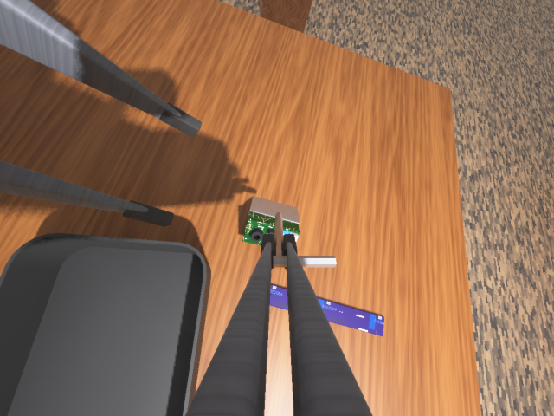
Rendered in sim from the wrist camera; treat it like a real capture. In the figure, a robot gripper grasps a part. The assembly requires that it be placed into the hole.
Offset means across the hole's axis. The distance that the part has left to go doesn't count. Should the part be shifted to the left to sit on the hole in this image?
Yes

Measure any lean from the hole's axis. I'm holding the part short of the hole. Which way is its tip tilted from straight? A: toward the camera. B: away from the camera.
B

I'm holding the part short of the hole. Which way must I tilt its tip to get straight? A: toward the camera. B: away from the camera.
A

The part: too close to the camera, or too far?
Too close

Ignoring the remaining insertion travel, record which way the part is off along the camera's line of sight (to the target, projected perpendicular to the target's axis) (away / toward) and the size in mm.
Toward, 30.2 mm

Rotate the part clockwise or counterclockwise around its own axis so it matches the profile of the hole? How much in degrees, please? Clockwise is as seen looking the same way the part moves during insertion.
Unclear from this view: probably between 49° clockwise and 4° clockwise. I'd look again from closer, or from another side.
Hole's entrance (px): [256, 237]
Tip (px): [278, 215]
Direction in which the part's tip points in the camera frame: [0.01, -0.26, 0.97]
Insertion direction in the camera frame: [-0.01, -0.42, 0.91]
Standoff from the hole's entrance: 8.7 mm
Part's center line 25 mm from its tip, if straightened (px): [279, 229]
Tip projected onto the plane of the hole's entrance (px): [278, 210]
